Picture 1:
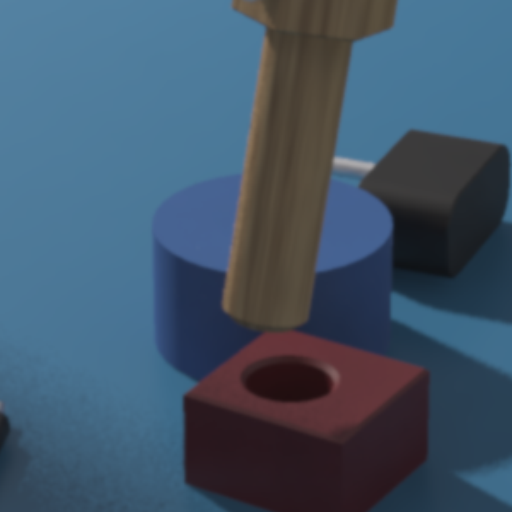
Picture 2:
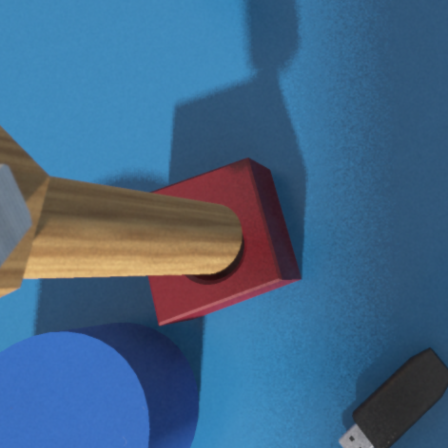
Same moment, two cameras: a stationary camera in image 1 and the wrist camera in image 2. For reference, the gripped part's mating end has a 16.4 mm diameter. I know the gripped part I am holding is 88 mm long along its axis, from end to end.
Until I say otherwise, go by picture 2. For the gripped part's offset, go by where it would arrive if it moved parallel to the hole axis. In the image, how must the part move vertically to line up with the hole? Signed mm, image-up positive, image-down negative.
-2 mm
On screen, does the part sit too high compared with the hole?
Yes
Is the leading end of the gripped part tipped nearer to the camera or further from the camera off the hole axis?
nearer
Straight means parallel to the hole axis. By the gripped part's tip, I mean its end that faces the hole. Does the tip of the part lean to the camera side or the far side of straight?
It leans to the camera side, by 11°.
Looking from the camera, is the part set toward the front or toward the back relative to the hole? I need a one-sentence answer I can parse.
It is set toward the front.
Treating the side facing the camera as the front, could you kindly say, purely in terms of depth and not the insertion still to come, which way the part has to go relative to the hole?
Toward the back
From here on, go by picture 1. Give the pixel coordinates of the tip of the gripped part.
(263, 320)
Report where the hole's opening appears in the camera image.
(289, 378)
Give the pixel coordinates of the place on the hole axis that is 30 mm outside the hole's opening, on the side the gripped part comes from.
(289, 241)
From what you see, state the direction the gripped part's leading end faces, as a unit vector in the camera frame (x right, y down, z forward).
[-0.10, 0.94, 0.31]
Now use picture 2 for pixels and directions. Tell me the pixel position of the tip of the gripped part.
(216, 238)
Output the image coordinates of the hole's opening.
(211, 247)
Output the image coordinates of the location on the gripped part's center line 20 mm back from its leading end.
(159, 234)
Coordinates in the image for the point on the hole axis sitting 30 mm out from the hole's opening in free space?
(155, 241)
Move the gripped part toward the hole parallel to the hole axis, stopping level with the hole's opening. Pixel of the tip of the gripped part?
(239, 242)
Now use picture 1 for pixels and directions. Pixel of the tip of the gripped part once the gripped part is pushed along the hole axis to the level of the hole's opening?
(263, 393)
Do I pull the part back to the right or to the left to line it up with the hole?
right
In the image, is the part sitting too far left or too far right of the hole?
Left
